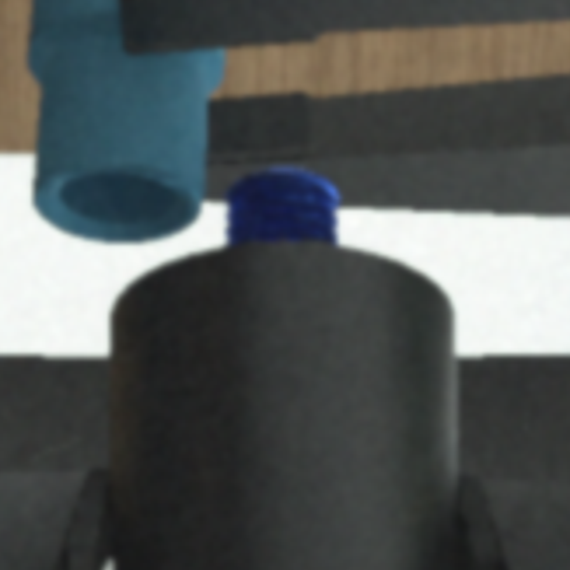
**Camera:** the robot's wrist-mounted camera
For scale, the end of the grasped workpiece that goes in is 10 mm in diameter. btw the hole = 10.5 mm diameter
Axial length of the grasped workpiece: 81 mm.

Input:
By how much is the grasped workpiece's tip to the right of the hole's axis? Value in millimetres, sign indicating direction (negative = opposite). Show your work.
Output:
Leading end at [281, 195], hole at [117, 208]
Gap along the axis ≈ 1.0 mm
Pushed straight in, it lands at [281, 185]
Its miss has a component of 163.6 px to the right
Scale that way ≈ 11.44 px/mm
Offset = 163.6 / 11.44 = 14.3 mm
Answer: 14.3

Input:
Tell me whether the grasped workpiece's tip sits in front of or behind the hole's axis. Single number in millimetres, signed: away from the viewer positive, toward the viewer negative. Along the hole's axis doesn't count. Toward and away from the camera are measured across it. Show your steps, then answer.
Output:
Leading end at [281, 195], hole at [117, 208]
Gap along the axis ≈ 1.0 mm
Pushed straight in, it lands at [281, 185]
Its miss has a component of 28.8 px toward the viewer
Scale that way ≈ 5.45 px/mm
Offset = 28.8 / 5.45 = 5.3 mm
Answer: -5.3

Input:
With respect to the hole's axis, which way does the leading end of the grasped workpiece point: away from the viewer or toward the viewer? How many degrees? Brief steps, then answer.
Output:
Leading end at [281, 195]
30 mm back along its center line: [283, 528]
If it were straight, that would be at [277, 532]
The difference has a component of 4.0 px toward the viewer
At about 4.18 px/mm, that's 4.0 / 4.18 = 1.0 mm
Its back end leans asin(1.0 / 30) = 2° that way, so its leading end points away from the viewer
Answer: away, 2°

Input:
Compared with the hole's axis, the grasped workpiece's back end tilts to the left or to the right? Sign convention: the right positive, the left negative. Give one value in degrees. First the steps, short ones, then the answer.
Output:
Leading end at [281, 195]
30 mm back along its center line: [283, 528]
If it were straight, that would be at [277, 532]
The difference has a component of 5.6 px to the right
At about 12.81 px/mm, that's 5.6 / 12.81 = 0.4 mm
Its back end leans asin(0.4 / 30) = 1° that way, so its leading end points to the left
Answer: 1
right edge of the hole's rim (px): [176, 210]
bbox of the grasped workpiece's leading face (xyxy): [226, 166, 336, 222]
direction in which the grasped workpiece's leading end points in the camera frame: [-0.01, -0.85, 0.52]
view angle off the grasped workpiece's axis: 60°
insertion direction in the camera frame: [0.01, -0.87, 0.50]
